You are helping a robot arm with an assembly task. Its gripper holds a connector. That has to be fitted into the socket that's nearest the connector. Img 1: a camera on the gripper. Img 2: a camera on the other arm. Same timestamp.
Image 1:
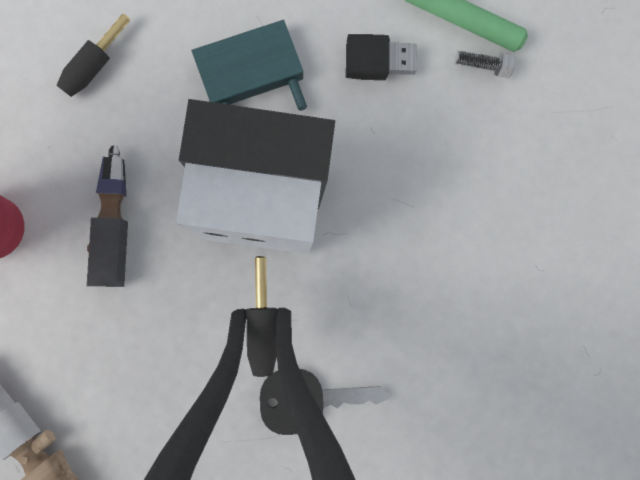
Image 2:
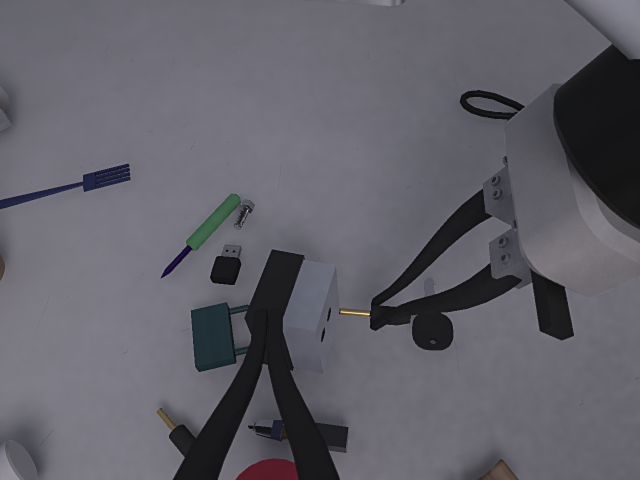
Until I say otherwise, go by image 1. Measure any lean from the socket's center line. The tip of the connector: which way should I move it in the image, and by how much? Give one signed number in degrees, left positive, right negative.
-9°
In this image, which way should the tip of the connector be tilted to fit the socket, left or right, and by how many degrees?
Right, 9 degrees
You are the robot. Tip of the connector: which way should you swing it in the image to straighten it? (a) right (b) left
a
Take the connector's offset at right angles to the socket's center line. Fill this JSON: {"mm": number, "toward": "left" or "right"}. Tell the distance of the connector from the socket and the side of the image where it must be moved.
{"mm": 3.2, "toward": "left"}
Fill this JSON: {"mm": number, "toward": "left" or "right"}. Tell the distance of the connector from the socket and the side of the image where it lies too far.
{"mm": 3.2, "toward": "right"}
